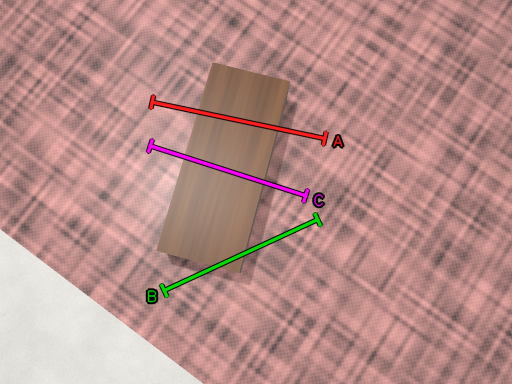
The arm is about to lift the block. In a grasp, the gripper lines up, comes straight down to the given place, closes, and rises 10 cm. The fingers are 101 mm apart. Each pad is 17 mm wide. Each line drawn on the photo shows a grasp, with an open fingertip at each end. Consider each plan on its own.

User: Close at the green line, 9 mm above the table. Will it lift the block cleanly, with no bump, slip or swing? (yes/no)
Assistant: no

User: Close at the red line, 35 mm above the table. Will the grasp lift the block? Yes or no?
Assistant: No
